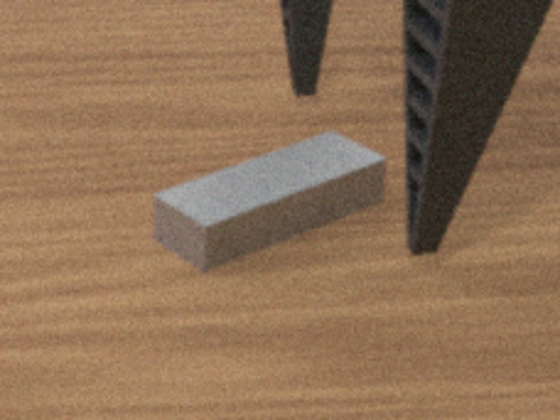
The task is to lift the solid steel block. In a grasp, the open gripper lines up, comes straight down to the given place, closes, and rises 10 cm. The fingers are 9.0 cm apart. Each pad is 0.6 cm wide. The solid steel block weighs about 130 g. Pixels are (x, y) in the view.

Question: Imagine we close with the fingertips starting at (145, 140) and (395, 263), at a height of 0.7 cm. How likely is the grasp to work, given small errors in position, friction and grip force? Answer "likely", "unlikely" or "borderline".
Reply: likely
